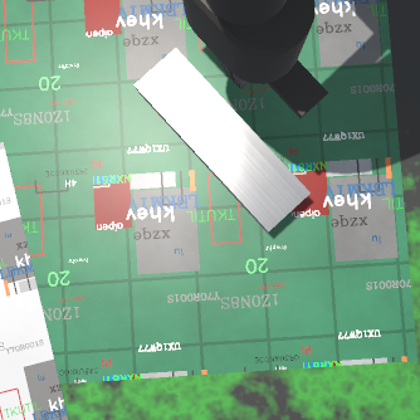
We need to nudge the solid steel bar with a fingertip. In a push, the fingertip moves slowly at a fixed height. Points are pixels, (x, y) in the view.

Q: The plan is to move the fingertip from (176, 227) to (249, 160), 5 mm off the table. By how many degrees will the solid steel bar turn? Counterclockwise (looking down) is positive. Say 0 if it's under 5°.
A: 25
